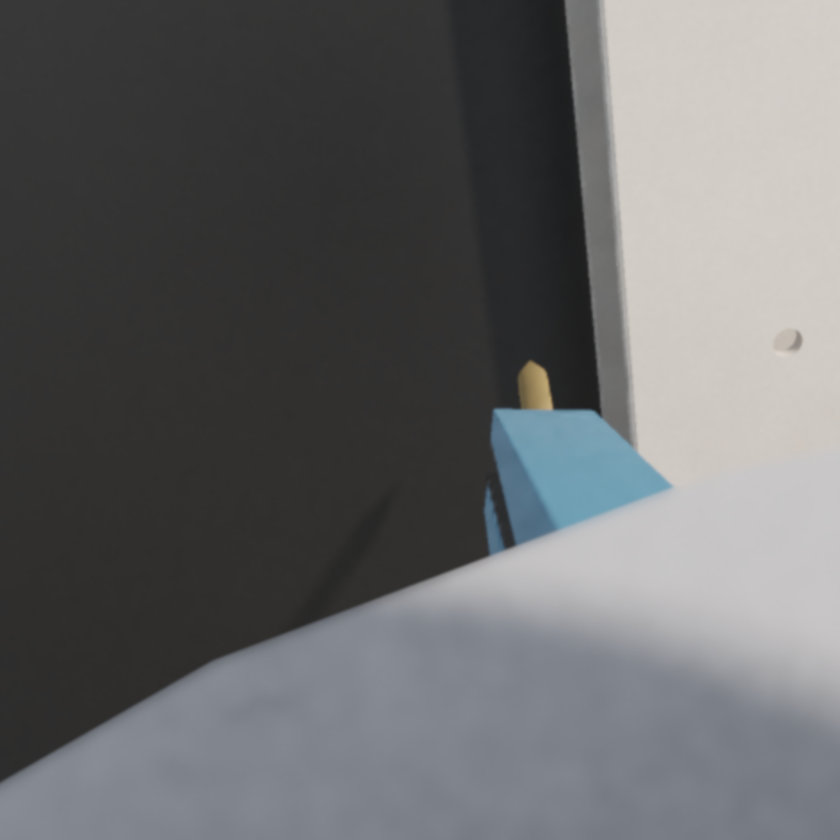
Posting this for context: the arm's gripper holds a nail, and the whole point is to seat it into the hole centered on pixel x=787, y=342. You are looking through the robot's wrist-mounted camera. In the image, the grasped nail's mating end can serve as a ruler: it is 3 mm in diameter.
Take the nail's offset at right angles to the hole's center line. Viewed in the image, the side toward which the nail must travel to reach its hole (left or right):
Right

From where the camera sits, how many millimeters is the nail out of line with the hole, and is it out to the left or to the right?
29.4 mm, to the left

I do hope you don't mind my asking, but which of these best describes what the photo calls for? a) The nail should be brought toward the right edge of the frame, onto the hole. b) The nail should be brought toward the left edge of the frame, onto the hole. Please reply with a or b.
a

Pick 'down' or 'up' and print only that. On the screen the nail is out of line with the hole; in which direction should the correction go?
up

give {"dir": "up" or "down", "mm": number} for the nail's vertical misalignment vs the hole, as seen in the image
{"dir": "down", "mm": 0.7}

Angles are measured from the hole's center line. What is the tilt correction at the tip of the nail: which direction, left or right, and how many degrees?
Left, 8°

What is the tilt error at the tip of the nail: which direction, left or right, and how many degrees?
Right, 8°

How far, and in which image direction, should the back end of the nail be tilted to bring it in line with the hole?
8° to the right
